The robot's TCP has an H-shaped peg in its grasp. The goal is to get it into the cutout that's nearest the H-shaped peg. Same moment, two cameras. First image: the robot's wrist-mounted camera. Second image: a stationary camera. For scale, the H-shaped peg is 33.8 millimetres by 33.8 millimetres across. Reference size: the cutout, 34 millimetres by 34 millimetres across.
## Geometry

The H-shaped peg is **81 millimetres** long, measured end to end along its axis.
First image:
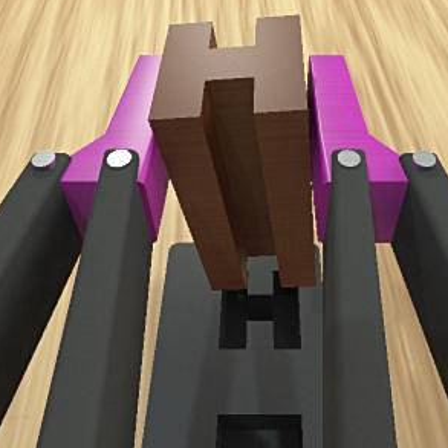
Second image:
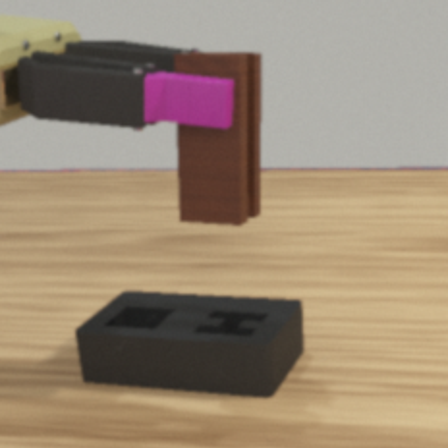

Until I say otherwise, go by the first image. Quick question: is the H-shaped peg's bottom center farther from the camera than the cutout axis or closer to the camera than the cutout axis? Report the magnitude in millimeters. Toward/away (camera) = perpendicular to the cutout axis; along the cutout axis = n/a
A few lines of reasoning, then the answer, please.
The first image: bottom at (264, 241), cutout at (260, 307)
The second image: bottom at (220, 218), cutout at (231, 323)
Let g be the gap along the axis, d the offset away from the first image's camera, and s the offset to the right in the first image
s ≈ 1.7 mm
In the first image it looks 21.3 mm out along the axis: 0.36 g + 0.93 d - 0.01 s = 21.3
In the second image it looks 55.5 mm out along the axis: 0.93 g - 0.12 d - 0.34 s = 55.5
Solving: g = 60.2 mm, d = -0.4 mm
Answer: closer, 0.4 mm

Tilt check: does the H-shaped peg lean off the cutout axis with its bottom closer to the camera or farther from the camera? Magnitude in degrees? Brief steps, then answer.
Bottom at (264, 241)
50 mm back along its center line: (246, 147)
If it were straight, that would be at (263, 151)
The difference has a component of 4.8 px farther from the camera
At about 2.88 px/mm, that's 4.8 / 2.88 = 1.7 mm
Its tail end leans asin(1.7 / 50) = 2° that way, so its bottom points closer to the camera
Answer: closer, 2°

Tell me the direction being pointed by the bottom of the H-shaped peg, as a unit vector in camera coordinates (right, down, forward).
[0.10, 0.70, 0.70]

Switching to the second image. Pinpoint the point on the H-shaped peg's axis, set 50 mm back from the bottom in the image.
(219, 118)

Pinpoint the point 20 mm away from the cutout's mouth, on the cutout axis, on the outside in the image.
(228, 289)

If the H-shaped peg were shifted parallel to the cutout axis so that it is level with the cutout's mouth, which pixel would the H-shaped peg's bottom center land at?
(229, 324)

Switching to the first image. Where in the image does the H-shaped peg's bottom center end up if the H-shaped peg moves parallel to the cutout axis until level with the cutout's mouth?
(264, 309)
